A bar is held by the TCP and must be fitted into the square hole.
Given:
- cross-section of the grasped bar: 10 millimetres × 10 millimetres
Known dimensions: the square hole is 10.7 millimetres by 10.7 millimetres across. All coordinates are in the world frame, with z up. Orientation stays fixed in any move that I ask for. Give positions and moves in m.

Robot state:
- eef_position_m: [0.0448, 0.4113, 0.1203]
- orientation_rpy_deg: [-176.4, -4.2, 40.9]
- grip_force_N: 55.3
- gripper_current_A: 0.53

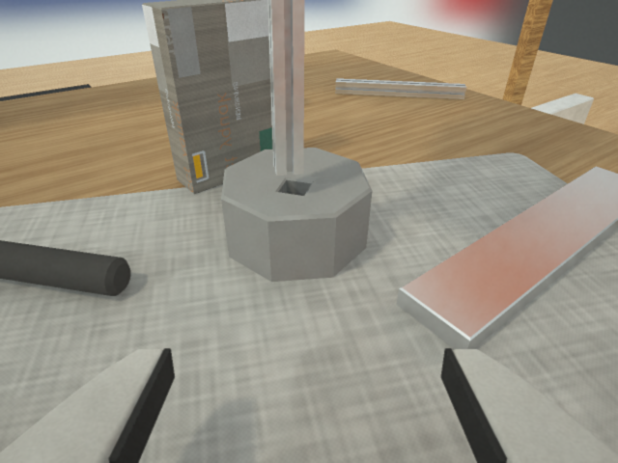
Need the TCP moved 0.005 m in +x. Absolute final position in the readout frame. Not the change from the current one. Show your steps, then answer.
Now at [0.0448, 0.4113, 0.1203]
Move by [0.0050, 0.0000, 0.0000]
x: 0.0448 + 0.0050 = 0.0498
y: 0.4113 + 0.0000 = 0.4113
z: 0.1203 + 0.0000 = 0.1203
Final answer: [0.0498, 0.4113, 0.1203]
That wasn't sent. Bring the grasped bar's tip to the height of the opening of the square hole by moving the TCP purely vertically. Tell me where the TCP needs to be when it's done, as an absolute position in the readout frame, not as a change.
[0.0448, 0.4113, 0.1108]
